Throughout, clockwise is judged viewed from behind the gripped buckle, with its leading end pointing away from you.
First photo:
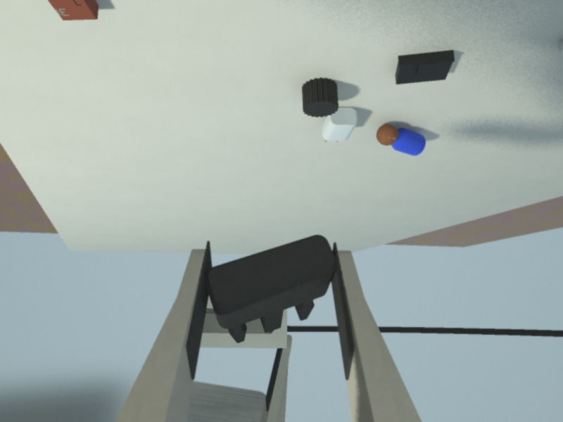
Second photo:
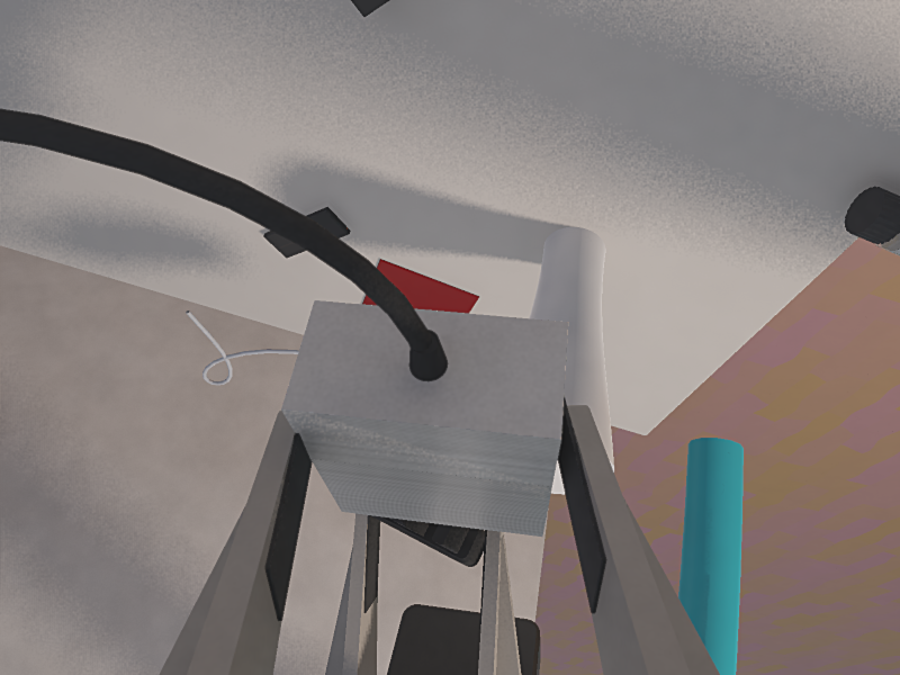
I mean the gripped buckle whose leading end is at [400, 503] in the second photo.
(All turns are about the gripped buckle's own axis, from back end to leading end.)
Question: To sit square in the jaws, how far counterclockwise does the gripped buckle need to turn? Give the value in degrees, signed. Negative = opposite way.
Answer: -19.8
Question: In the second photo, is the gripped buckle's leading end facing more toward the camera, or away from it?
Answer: toward
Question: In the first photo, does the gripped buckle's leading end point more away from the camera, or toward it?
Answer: away
